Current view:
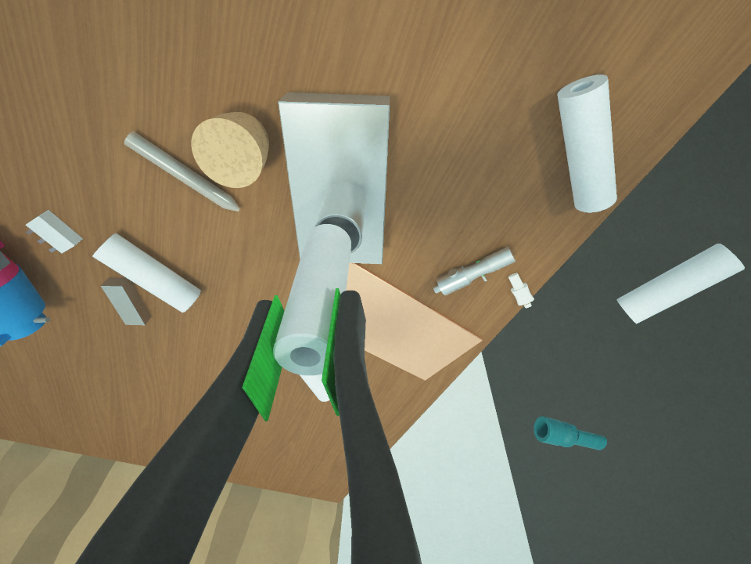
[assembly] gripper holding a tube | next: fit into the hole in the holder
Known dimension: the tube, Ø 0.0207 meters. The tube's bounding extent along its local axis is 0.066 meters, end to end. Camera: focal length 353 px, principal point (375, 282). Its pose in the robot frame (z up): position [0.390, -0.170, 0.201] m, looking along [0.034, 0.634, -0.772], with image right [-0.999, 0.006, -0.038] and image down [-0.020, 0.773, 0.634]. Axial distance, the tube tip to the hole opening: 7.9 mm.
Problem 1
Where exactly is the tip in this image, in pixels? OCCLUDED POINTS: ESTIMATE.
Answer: (329, 243)

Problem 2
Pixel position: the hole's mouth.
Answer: (337, 236)

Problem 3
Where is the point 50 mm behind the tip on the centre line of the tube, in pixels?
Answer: (312, 321)

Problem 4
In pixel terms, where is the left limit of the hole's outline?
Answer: (316, 230)

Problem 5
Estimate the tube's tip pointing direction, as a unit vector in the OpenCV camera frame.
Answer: [0.01, -0.63, 0.77]

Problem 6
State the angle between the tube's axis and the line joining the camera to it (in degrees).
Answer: 34 degrees

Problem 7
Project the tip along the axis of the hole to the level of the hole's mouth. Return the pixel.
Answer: (331, 234)

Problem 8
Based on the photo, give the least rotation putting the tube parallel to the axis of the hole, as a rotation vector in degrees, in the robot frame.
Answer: [0, 1, 0]

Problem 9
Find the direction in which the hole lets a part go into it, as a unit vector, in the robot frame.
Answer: [0.00, 0.00, -1.00]

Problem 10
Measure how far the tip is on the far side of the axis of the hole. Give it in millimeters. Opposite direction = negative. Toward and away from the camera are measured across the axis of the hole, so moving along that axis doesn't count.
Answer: -0.2

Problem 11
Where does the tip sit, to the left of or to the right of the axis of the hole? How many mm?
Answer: Left, 3.1 mm

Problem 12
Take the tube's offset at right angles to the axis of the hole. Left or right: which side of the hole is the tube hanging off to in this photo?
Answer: left

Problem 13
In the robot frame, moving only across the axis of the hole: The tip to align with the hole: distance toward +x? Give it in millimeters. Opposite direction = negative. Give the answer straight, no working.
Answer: -2.9

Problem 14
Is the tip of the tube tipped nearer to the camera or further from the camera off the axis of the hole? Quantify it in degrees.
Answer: Further, 1 degree

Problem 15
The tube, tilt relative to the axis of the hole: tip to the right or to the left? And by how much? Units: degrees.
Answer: Left, 1 degree

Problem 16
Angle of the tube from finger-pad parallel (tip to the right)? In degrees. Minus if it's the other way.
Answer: 0
